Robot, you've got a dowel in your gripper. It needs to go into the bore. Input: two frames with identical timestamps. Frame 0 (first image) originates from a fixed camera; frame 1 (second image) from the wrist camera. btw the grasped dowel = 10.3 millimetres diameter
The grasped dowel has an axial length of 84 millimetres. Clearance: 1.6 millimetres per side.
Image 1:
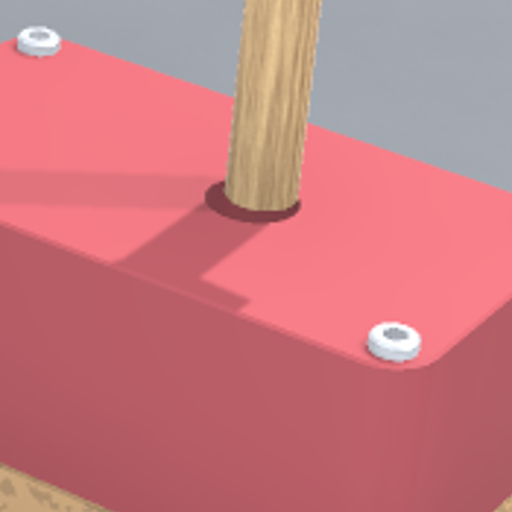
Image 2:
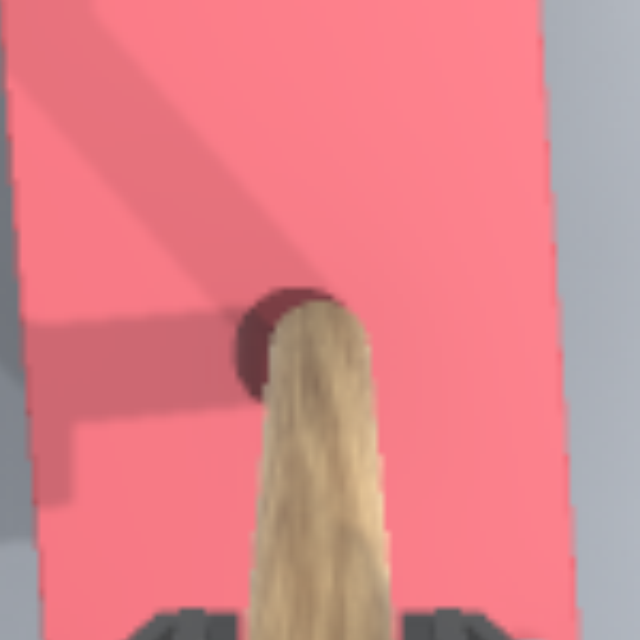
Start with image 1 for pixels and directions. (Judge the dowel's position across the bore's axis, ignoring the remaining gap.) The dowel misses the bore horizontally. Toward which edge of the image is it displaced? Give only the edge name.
right
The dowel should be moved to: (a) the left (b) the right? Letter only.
a
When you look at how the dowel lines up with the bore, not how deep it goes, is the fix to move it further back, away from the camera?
No
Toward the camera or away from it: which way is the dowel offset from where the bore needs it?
Away
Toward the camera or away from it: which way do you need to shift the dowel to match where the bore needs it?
Toward
